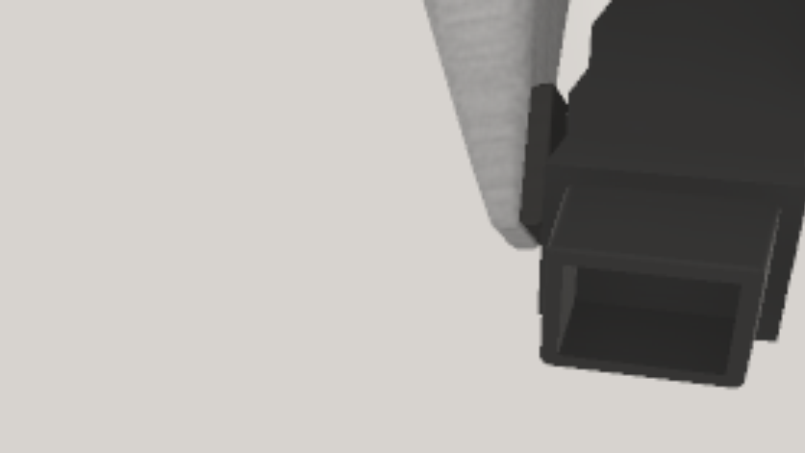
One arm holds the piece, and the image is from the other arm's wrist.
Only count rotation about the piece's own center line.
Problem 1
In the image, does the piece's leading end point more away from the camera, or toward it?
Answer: Toward
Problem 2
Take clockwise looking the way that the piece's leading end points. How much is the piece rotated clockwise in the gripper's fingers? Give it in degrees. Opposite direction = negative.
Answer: -14
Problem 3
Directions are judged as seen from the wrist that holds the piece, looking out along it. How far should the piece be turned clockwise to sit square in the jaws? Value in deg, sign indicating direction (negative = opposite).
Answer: 14
